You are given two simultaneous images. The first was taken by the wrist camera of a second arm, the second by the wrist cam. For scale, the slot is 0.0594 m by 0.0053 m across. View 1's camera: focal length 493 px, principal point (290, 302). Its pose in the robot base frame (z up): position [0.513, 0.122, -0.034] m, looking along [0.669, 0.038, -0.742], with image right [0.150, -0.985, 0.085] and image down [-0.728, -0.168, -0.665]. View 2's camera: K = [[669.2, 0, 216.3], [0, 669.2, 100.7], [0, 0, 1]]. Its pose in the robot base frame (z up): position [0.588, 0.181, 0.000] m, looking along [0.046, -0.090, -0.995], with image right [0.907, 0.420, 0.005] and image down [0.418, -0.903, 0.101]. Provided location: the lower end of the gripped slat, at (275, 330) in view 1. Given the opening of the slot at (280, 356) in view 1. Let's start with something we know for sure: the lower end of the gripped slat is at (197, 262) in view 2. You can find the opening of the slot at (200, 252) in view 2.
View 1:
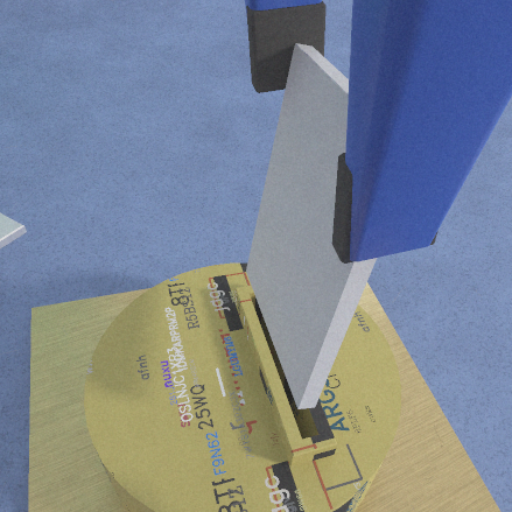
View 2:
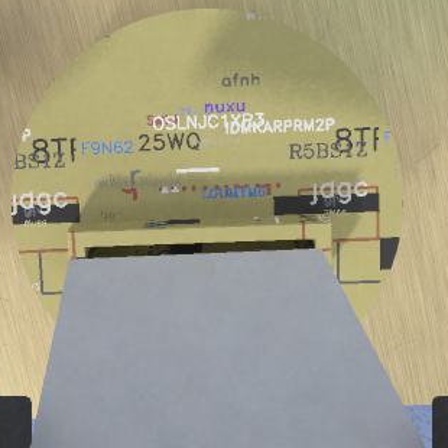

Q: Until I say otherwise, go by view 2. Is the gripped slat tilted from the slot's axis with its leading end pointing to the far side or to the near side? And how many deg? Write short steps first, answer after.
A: Leading end at (197, 262)
50 mm back along its center line: (221, 418)
If it were straight, that would be at (190, 369)
The difference has a component of 50.6 px to the far side
At about 5.88 px/mm, that's 50.6 / 5.88 = 8.6 mm
Its tail end leans asin(8.6 / 50) = 10° that way, so its leading end points to the near side
So: 10° to the near side

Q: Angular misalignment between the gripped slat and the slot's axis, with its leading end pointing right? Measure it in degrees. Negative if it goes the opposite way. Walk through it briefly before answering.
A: Leading end at (197, 262)
50 mm back along its center line: (221, 418)
If it were straight, that would be at (190, 369)
The difference has a component of 34.9 px right
At about 6.18 px/mm, that's 34.9 / 6.18 = 5.6 mm
Its tail end leans asin(5.6 / 50) = 6° that way, so its leading end points left
So: -6

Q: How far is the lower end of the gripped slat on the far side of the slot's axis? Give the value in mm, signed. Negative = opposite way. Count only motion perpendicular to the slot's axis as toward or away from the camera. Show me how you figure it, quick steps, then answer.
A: View 2: leading end at (197, 262), slot at (200, 252)
View 1: leading end at (275, 330), slot at (280, 356)
Let g be the gap along the axis, d the offset away from view 2's camera, and s the offset to the right in view 2
s ≈ -0.6 mm
In view 2 it looks 2.3 mm out along the axis: 0.32 g + 0.95 d = 2.3
In view 1 it looks 7.6 mm out along the axis: 0.58 g + 0.24 d + 0.78 s = 7.6
Solving: g = 15.0 mm, d = -2.6 mm
So: -2.6

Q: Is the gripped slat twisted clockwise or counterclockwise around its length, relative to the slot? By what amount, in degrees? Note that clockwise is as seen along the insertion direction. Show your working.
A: Across its leading end, its midline runs from (69, 268) to (320, 257)
Matched to the slot, that would run from (69, 272) to (320, 253)
So it's rolled about 2° clockwise
So: 2° clockwise

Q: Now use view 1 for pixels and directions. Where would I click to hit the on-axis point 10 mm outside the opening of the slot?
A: (282, 337)

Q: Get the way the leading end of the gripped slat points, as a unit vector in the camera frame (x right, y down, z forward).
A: [-0.23, 0.75, 0.62]

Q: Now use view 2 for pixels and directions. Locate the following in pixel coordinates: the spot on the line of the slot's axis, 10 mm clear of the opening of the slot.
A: (199, 266)

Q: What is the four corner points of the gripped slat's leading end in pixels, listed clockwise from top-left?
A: (69, 258), (321, 248), (320, 266), (70, 277)

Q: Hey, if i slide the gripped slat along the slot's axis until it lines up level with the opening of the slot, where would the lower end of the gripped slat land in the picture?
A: (199, 243)

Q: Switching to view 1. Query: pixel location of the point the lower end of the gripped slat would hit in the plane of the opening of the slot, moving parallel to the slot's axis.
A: (273, 358)
